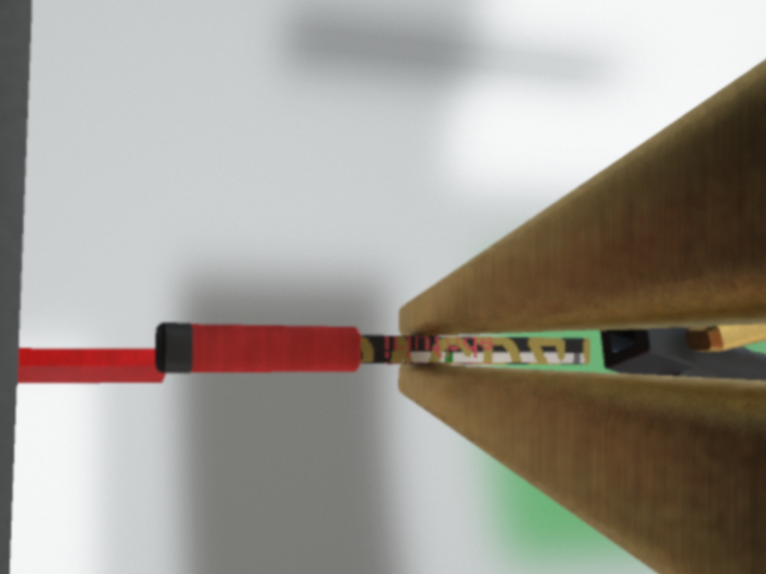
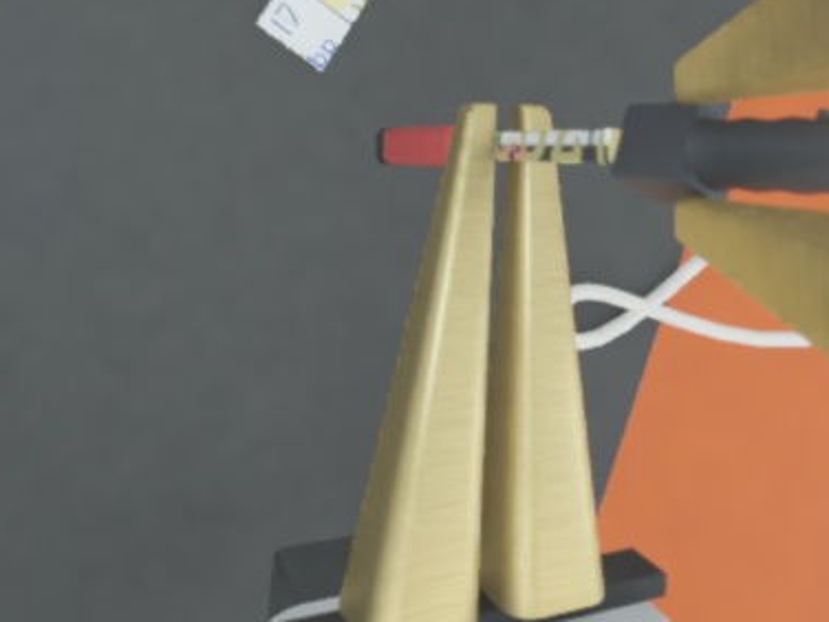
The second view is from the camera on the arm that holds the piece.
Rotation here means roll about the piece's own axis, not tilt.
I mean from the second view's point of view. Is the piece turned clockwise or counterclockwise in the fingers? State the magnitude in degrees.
Clockwise, 22°
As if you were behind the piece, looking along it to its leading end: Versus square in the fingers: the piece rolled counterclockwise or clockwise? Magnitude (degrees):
Clockwise, 22°
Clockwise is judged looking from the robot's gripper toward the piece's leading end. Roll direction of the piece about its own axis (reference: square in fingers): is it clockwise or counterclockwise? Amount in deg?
Clockwise, 22°
